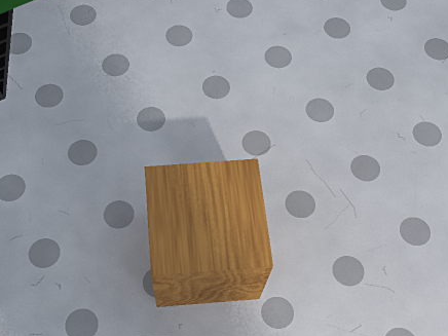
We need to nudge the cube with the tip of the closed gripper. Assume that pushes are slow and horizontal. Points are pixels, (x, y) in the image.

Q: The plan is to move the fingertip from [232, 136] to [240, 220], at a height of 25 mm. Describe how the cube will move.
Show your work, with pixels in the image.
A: In the image, it goes mostly down.
The center of mass is at [204, 236].
The push's line passes right of the center of mass.
Pushing down, right of the center of mass, turns it clockwise.
Answer: It slides, and turns clockwise by about 35° (seen from above).
